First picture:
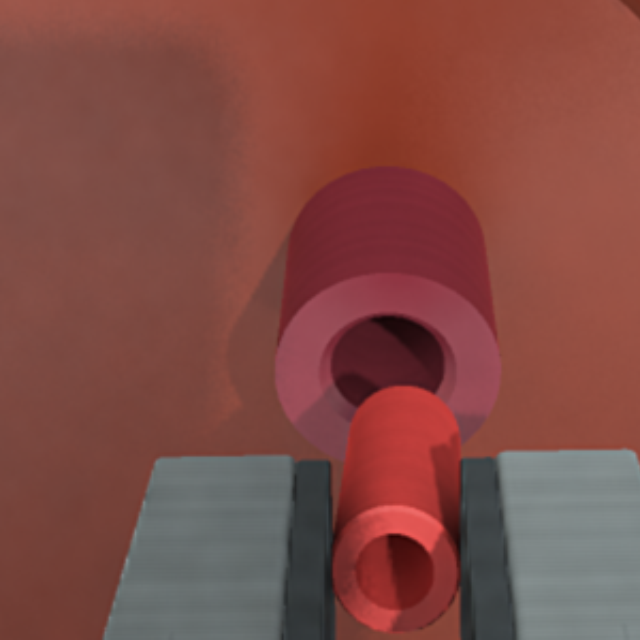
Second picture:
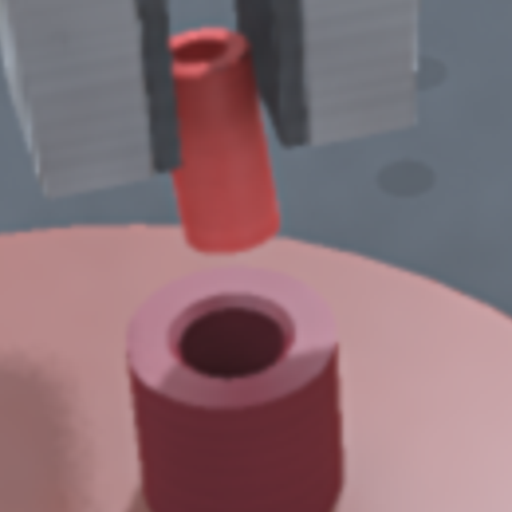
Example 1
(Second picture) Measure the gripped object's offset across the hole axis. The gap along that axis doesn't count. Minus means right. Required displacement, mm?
0.8 mm
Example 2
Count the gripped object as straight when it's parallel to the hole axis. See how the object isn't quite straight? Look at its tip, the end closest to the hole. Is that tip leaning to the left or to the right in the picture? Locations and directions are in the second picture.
Right
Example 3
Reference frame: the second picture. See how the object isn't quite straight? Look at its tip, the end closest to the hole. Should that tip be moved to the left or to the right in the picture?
Left
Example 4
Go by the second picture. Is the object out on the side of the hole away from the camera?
Yes
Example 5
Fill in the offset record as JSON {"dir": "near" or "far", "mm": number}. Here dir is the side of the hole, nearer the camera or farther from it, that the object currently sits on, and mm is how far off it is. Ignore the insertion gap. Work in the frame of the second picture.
{"dir": "far", "mm": 1.7}
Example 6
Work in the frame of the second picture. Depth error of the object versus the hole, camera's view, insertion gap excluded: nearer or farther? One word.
farther
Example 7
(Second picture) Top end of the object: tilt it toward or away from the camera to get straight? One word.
toward
